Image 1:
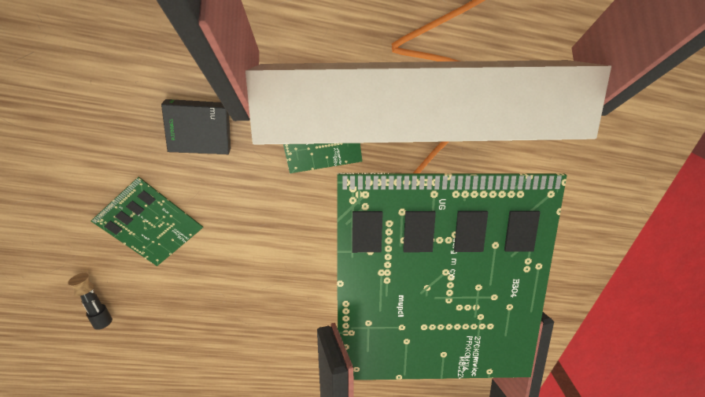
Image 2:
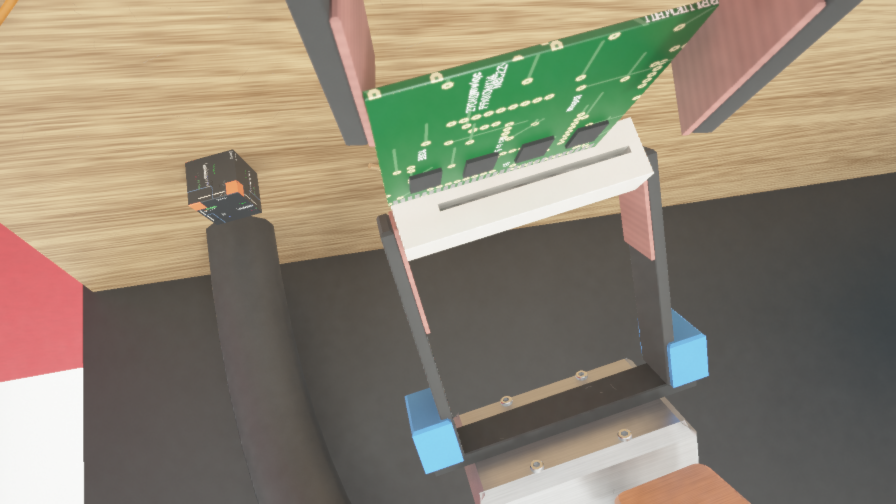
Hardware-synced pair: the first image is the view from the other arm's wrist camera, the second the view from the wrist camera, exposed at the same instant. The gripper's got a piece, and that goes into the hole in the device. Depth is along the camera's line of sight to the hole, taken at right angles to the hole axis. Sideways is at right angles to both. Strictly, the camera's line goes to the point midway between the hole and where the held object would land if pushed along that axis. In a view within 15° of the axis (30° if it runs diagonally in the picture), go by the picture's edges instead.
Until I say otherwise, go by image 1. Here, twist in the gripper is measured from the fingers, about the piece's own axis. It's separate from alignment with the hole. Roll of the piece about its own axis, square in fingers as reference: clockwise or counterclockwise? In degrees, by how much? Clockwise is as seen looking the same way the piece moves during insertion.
Counterclockwise, 15°

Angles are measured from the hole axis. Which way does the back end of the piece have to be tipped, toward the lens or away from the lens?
Away from the lens

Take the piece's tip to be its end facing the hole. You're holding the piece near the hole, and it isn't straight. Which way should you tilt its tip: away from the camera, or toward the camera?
toward

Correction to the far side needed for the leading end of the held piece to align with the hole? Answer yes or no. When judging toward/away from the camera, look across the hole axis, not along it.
No

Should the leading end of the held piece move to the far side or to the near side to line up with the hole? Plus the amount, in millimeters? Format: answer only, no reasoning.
Near side, 4.4 mm

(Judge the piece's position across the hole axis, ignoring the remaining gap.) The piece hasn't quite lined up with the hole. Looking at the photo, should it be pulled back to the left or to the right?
It should be pulled back to the left.

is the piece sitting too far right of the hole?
yes

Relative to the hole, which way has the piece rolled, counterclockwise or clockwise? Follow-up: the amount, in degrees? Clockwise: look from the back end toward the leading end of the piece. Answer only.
Clockwise, 1°
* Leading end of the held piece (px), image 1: (452, 173)
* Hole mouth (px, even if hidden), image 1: (400, 133)
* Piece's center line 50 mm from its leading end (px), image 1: (438, 335)
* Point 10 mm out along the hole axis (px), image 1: (399, 171)
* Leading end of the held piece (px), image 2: (492, 173)
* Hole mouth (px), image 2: (535, 177)
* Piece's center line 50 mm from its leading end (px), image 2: (529, 90)
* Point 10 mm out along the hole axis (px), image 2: (542, 165)
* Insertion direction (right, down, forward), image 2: [-0.02, 0.20, 0.98]
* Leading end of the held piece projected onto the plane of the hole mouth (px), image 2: (489, 186)
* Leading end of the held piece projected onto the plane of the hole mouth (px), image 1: (455, 130)
